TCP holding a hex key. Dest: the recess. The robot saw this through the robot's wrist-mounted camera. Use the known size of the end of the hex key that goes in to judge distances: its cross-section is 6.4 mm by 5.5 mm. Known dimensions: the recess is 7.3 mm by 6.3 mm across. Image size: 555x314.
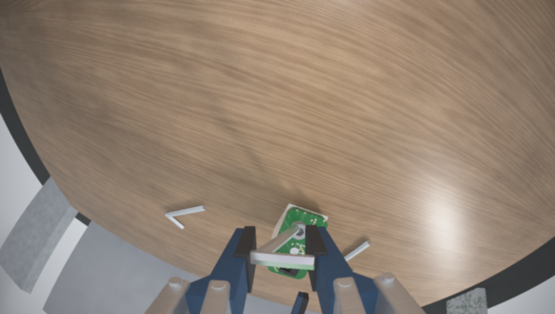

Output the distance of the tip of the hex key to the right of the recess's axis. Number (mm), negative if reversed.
-1.8
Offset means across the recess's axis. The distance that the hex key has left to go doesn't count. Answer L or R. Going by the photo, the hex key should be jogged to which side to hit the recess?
R
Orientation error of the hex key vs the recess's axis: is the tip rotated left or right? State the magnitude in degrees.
Right, 16 degrees
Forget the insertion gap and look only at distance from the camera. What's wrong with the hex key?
Too close to the camera.
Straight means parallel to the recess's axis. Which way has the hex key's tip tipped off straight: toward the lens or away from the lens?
Away from the lens, by 13°.
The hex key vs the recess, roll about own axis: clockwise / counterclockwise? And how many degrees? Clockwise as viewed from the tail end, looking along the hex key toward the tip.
Can't tell exactly from this view: probably between 2 degrees clockwise and 28 degrees counterclockwise. A closer look or another angle would help.
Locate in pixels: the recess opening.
(299, 232)
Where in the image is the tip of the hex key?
(295, 228)
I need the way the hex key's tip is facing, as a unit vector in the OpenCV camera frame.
[0.29, 0.10, 0.95]
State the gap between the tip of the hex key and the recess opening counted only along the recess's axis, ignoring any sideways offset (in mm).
2.5 mm
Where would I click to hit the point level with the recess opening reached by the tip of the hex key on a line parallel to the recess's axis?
(295, 227)
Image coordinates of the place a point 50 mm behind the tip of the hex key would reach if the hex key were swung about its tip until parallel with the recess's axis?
(304, 257)
